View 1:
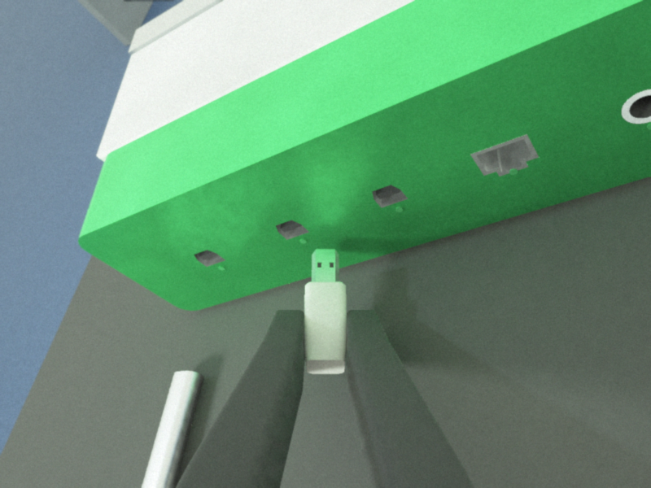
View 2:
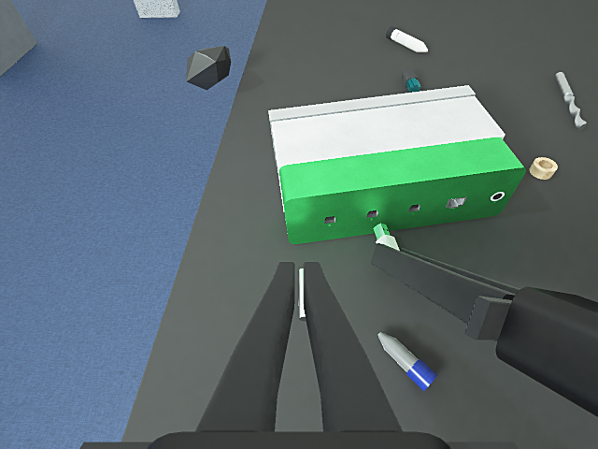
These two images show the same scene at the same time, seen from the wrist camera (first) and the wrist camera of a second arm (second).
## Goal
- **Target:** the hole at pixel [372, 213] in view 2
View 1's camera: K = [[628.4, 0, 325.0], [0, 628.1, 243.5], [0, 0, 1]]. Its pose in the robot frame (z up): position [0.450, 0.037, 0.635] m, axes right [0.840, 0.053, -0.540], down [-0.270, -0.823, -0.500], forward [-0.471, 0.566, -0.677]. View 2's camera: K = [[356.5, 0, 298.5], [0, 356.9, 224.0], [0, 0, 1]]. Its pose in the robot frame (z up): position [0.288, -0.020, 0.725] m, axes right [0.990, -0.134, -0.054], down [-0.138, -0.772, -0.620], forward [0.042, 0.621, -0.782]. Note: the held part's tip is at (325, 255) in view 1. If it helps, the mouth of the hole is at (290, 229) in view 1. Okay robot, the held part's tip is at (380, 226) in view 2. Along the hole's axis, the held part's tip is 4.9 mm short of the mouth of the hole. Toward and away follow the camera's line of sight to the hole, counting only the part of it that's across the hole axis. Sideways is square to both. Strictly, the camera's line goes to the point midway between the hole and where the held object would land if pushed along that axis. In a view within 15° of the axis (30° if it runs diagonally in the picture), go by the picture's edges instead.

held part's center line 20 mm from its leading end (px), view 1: (325, 315)
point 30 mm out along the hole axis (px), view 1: (281, 319)
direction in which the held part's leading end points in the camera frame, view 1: [0.00, -0.83, 0.55]
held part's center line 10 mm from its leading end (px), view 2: (384, 237)
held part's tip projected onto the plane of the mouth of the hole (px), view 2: (378, 221)
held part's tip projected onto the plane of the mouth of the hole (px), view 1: (326, 241)
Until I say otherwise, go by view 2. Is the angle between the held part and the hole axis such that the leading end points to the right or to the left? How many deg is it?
1 deg left
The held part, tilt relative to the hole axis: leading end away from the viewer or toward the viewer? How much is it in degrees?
3 deg toward
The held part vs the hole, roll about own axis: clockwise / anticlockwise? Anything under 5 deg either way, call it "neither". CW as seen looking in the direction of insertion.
clockwise
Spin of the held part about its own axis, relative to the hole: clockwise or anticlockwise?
clockwise
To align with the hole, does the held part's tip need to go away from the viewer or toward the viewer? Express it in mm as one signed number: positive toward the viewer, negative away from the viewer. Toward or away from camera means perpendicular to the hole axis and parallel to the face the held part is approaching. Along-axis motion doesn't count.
11.8
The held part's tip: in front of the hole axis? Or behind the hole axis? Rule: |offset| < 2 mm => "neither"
behind
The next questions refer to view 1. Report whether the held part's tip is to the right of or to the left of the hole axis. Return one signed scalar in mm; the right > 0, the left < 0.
10.9
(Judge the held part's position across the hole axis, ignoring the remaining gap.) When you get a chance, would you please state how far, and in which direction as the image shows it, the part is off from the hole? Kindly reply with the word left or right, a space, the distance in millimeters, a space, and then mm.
right 10.9 mm
